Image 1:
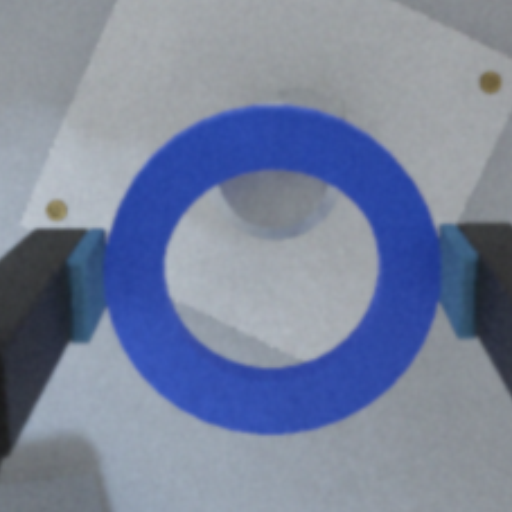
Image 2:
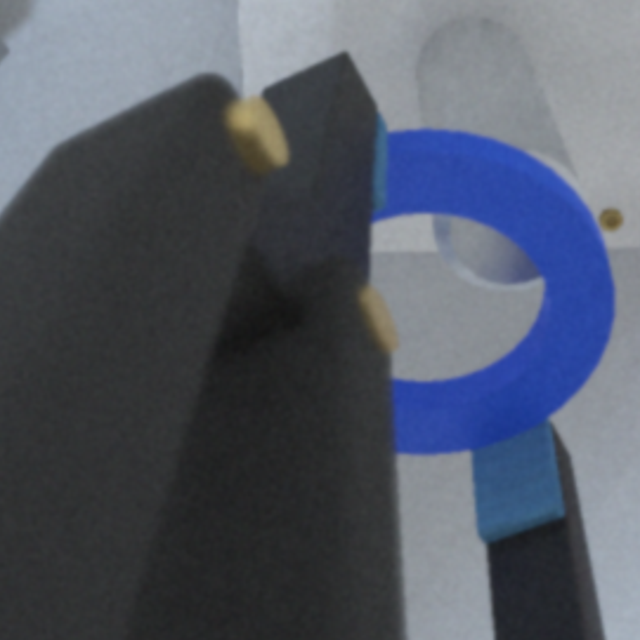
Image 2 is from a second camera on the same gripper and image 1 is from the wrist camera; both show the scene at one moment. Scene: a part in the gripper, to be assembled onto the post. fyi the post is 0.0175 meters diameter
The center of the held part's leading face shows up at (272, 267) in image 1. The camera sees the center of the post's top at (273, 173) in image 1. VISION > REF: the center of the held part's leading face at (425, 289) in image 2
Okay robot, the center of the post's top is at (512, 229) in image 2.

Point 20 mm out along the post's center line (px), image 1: (259, 192)
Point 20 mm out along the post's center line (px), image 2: (535, 319)
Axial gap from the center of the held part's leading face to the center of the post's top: 4.7 mm
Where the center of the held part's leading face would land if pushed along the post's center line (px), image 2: (423, 270)
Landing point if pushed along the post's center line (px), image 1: (274, 260)
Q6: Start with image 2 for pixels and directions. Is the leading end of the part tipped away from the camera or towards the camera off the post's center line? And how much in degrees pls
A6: Towards, 7.3 degrees
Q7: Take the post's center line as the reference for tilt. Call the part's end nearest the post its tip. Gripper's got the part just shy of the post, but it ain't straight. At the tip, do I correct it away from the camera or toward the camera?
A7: Away
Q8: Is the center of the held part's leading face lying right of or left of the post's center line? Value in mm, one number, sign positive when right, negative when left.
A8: -10.5
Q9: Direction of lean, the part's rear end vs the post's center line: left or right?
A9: Left
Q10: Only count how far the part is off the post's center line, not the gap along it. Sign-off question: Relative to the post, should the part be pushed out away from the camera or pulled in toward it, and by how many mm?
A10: In toward the camera, 3.2 mm
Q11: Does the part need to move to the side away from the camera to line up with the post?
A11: No
